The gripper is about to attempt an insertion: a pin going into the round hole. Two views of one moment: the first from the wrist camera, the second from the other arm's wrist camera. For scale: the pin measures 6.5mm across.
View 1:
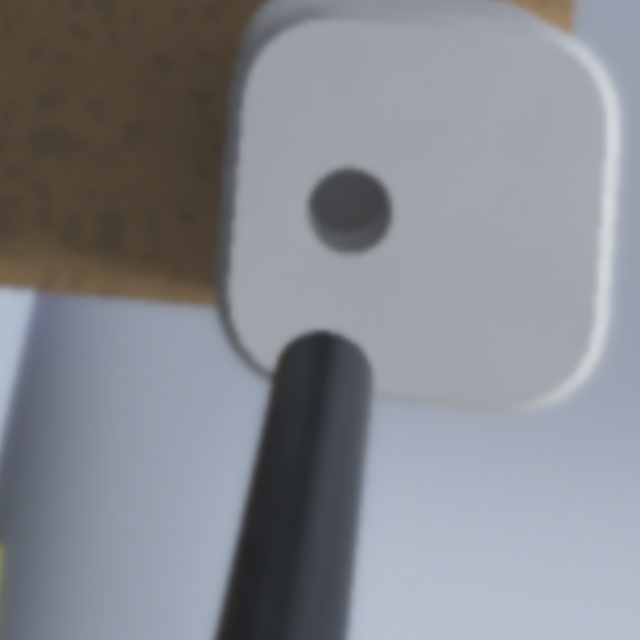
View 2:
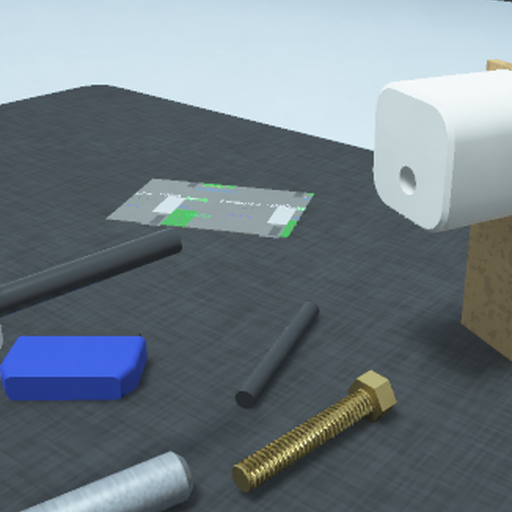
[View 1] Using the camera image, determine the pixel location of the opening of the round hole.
(349, 211)

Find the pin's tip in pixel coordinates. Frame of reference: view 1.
(323, 379)

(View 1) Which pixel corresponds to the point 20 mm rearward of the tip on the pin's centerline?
(300, 522)

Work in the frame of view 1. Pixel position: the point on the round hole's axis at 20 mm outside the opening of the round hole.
(357, 247)

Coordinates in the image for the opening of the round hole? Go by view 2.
(407, 180)

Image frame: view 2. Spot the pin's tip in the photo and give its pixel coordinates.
(175, 240)

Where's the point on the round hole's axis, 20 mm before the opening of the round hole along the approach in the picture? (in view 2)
(346, 191)

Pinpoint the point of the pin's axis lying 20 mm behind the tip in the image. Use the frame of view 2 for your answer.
(97, 267)

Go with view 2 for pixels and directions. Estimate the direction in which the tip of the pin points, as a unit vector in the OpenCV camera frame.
[0.76, -0.31, 0.57]

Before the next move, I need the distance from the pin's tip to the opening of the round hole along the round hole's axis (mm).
68.4

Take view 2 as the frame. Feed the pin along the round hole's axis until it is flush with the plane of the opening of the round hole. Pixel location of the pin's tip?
(407, 194)

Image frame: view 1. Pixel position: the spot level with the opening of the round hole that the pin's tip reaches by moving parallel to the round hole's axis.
(307, 210)

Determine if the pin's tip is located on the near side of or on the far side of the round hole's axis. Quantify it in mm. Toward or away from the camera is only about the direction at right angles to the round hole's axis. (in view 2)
1.5 mm to the far side

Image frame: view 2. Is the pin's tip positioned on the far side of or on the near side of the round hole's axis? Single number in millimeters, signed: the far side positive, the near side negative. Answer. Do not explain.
1.5

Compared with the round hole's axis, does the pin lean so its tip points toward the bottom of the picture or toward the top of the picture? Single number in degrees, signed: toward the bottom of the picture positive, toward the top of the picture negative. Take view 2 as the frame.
-8

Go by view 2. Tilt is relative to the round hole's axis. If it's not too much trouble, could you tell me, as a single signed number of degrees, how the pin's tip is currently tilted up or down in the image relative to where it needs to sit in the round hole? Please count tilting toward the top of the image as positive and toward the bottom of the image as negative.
+8°

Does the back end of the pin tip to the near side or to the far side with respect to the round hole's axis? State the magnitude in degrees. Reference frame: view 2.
7 deg to the near side

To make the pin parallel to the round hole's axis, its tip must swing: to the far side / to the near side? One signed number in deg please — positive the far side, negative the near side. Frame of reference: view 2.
-7
